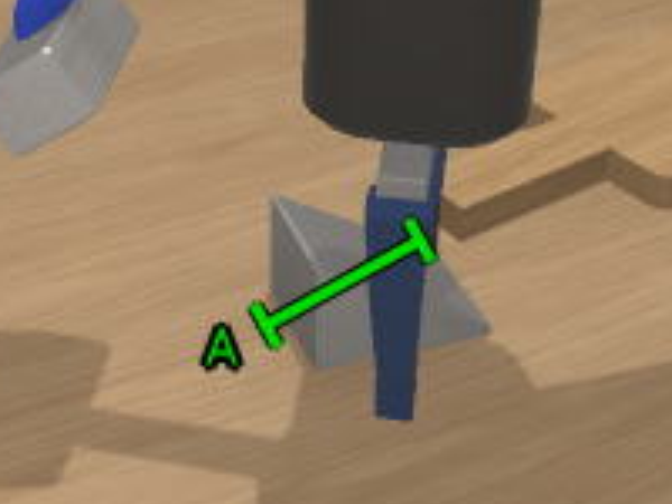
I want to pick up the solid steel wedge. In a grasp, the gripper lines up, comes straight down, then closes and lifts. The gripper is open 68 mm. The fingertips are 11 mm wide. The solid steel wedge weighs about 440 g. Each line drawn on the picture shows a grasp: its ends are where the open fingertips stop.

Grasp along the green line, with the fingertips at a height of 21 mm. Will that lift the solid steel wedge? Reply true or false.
false
